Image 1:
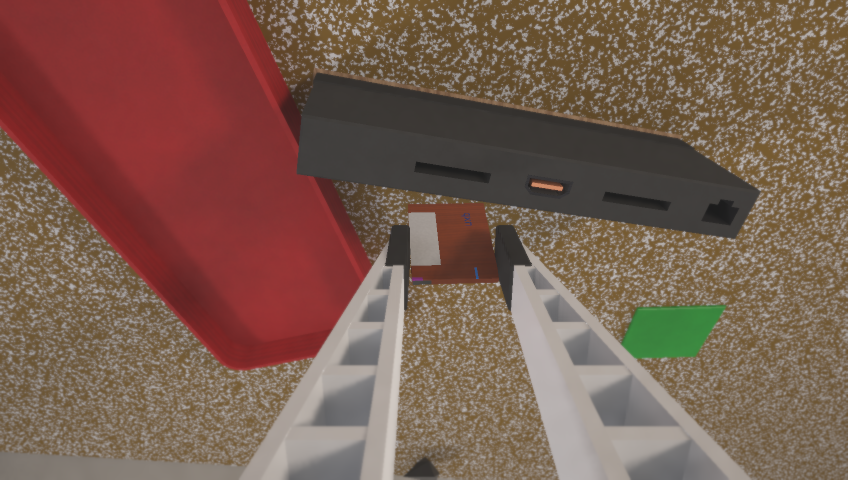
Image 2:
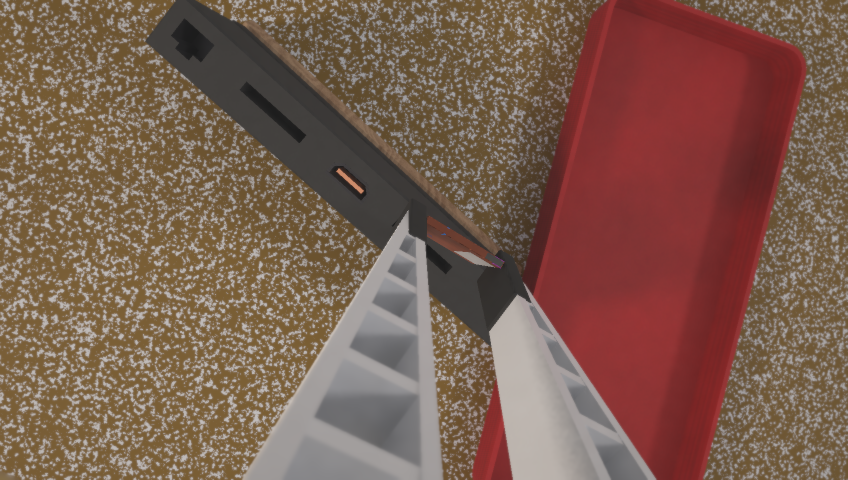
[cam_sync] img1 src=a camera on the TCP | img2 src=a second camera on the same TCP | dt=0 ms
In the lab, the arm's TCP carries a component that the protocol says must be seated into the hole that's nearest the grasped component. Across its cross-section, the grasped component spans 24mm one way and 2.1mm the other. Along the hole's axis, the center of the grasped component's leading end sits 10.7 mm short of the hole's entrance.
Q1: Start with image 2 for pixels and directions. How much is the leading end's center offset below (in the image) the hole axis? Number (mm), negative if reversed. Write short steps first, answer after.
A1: Leading end at (442, 242), hole at (422, 246)
Gap along the axis ≈ 10.7 mm
Pushed straight in, it lands at (441, 235)
Its miss has a component of 10.9 px up in the image
Scale that way ≈ 2.82 px/mm
Offset = 10.9 / 2.82 = 3.9 mm
Answer: -3.9
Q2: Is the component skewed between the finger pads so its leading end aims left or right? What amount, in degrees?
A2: Right, 3°
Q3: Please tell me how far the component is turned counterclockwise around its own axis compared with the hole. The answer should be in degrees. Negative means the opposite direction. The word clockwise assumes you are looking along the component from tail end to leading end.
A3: 11
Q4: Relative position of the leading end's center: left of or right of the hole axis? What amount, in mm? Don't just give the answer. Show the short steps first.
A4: Leading end at (442, 242), hole at (422, 246)
Gap along the axis ≈ 10.7 mm
Pushed straight in, it lands at (441, 235)
Its miss has a component of 19.2 px right
Scale that way ≈ 2.88 px/mm
Offset = 19.2 / 2.88 = 6.7 mm
Answer: Right, 6.7 mm
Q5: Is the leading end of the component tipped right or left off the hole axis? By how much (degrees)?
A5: Left, 9°
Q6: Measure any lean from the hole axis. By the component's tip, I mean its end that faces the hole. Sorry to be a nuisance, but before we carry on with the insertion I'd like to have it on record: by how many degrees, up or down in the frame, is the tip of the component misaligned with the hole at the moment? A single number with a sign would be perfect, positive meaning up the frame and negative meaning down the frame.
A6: -12°
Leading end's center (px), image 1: (445, 205)
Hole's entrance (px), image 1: (453, 172)
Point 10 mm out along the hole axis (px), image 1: (457, 184)
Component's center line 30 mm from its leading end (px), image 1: (455, 276)
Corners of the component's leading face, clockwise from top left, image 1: (407, 203), (483, 202), (482, 207), (407, 208)
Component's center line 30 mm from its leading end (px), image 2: (463, 242)
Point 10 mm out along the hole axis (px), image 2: (422, 253)
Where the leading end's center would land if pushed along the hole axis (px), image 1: (441, 191)
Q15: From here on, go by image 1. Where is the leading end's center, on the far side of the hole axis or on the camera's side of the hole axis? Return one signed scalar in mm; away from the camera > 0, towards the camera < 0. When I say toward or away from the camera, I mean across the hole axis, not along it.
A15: 5.3
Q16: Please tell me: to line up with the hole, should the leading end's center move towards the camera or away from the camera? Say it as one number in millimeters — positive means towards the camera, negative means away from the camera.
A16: 5.3
